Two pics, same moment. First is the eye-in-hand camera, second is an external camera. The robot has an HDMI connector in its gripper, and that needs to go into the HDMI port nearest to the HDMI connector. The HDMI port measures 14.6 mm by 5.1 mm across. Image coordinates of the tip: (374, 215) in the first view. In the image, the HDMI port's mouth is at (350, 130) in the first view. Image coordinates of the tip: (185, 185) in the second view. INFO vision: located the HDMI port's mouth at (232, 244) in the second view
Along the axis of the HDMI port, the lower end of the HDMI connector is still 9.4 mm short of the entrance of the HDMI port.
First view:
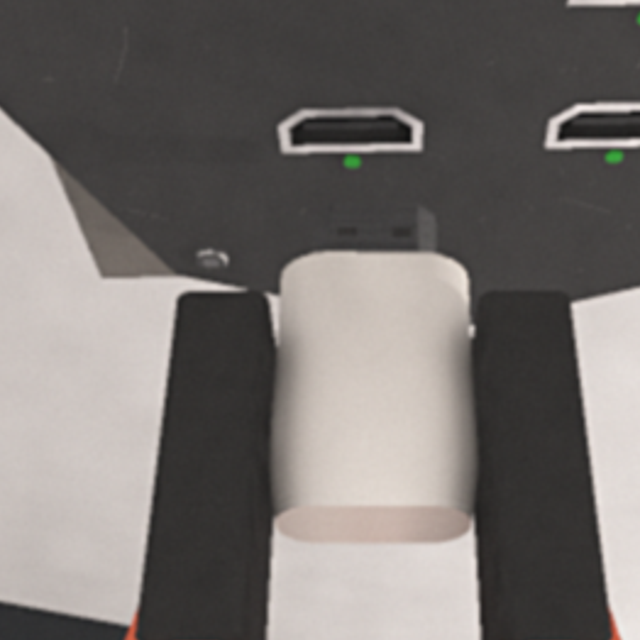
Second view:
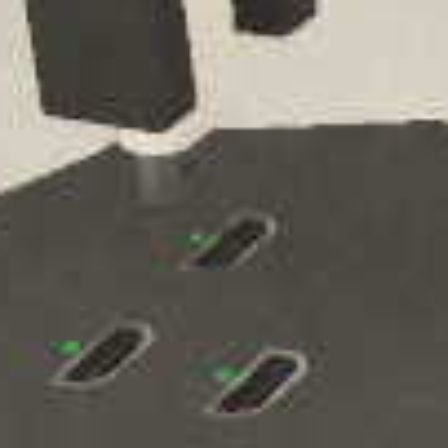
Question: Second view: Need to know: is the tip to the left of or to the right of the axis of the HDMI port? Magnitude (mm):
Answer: left, 5.1 mm
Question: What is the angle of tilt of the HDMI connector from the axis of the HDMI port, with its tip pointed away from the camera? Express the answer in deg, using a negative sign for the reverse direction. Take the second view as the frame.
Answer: 1.5
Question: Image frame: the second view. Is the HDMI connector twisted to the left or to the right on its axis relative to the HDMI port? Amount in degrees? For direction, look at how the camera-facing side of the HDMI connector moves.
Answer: left, 1.6 degrees
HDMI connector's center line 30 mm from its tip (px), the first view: (373, 446)
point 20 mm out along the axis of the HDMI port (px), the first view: (348, 270)
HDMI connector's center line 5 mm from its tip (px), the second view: (182, 151)
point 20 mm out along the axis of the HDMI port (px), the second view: (214, 107)
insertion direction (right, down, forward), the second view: [0.16, 0.92, 0.36]
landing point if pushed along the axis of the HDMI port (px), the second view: (194, 248)
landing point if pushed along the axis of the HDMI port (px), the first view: (374, 153)
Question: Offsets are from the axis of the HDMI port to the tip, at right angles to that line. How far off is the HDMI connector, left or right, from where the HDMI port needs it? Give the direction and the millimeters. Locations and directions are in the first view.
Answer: 2.9 mm right
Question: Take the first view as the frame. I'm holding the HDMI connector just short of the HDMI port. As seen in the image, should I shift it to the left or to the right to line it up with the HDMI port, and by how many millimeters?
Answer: To the left, 2.9 mm
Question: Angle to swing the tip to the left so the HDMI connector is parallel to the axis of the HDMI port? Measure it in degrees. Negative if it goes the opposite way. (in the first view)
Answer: 0.2
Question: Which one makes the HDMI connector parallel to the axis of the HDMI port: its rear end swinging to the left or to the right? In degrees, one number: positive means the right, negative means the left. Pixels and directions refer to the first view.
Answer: 0.2
